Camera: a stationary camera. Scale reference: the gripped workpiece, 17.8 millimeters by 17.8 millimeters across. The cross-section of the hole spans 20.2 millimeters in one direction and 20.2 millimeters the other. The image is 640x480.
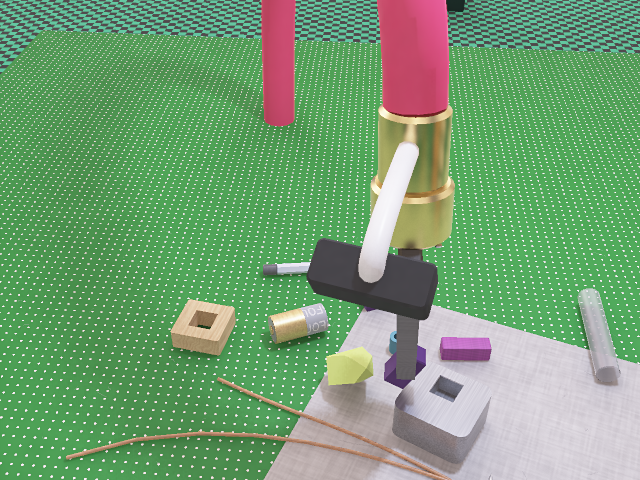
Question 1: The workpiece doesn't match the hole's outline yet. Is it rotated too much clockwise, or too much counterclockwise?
It's rotated too much counterclockwise.

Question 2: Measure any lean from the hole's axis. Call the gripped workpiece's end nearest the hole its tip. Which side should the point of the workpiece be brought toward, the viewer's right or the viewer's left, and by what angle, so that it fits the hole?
The viewer's right, 28°

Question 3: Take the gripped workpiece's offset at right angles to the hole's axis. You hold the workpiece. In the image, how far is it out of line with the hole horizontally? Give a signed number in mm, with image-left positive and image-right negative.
+43.0 mm
